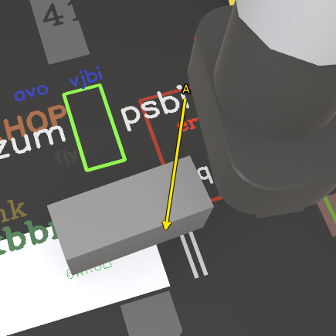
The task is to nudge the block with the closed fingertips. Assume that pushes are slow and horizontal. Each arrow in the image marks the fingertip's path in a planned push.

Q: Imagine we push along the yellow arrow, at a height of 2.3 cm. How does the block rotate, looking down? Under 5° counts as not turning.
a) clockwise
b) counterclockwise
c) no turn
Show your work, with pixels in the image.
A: The push goes from [185, 99] to [165, 228].
In the image, it goes mostly down.
The center of mass is at [129, 217].
The push's line passes right of the center of mass.
Pushing down, right of the center of mass, turns it clockwise.
Answer: a
